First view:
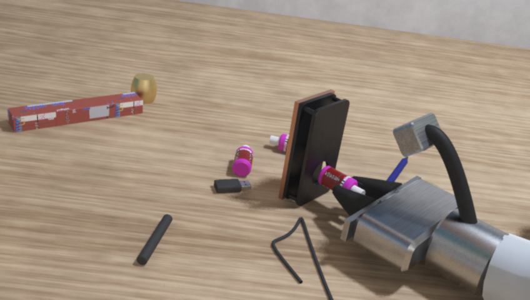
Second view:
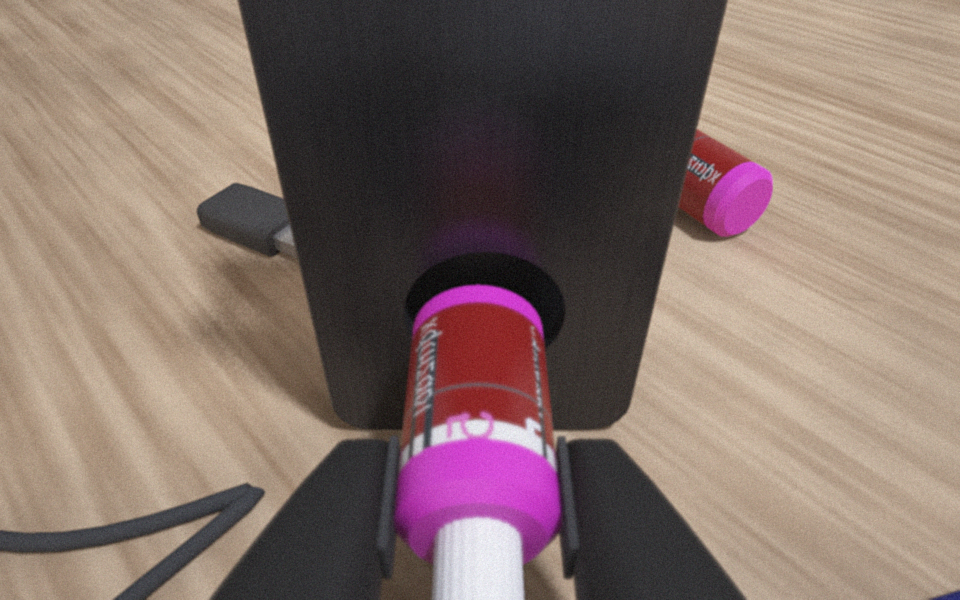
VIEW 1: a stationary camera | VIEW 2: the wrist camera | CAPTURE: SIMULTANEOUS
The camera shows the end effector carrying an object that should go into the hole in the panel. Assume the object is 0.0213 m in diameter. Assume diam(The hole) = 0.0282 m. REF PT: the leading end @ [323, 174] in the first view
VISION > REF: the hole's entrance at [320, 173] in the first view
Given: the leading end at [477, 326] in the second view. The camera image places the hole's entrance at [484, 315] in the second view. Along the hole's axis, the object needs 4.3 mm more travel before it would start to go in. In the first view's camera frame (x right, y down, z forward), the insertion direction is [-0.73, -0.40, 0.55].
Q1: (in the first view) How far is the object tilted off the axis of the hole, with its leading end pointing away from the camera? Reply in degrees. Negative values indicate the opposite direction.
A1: 0
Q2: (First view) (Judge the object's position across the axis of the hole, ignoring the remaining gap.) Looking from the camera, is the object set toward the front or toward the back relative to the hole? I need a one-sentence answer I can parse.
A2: It is set toward the front.
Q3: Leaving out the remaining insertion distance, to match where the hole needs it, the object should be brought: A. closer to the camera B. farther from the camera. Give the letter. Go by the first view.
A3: B
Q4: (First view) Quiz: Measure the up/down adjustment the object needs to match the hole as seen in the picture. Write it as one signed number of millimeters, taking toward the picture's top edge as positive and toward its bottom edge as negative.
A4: -0.7 mm
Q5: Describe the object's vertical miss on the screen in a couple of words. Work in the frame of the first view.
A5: Too far up
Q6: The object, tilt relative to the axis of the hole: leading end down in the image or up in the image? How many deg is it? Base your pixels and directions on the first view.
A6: 0°
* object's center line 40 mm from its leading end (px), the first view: [353, 190]
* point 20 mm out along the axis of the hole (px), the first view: [335, 181]
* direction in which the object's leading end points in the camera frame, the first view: [-0.73, -0.40, 0.55]
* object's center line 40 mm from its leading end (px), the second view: [477, 552]
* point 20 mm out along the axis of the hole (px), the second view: [486, 405]
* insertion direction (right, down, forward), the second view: [0.00, -0.67, 0.75]
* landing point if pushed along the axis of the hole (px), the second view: [477, 308]
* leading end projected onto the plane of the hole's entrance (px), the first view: [320, 172]
